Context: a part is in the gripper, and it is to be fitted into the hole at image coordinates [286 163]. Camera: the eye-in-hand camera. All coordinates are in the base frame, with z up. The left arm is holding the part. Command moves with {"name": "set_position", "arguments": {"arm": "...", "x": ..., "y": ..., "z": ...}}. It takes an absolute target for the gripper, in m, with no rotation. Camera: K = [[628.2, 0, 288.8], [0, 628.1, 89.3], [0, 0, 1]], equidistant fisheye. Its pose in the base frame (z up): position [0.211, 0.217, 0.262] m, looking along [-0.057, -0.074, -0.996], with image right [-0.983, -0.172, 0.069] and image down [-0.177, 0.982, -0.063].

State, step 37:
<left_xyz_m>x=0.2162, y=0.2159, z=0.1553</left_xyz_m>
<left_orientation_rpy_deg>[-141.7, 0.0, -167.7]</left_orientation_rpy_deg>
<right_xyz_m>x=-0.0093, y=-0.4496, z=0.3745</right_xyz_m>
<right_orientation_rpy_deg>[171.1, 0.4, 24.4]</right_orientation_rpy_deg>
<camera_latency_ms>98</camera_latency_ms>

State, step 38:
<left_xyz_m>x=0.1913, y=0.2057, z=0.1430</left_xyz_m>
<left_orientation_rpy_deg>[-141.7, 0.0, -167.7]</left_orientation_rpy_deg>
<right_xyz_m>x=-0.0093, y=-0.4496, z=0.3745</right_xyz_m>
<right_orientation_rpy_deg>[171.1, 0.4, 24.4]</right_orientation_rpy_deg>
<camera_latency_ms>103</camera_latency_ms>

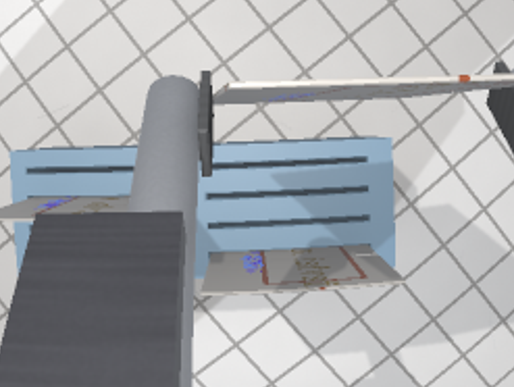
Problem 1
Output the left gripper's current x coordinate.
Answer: 0.1913 m

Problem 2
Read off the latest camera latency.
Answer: 103 ms
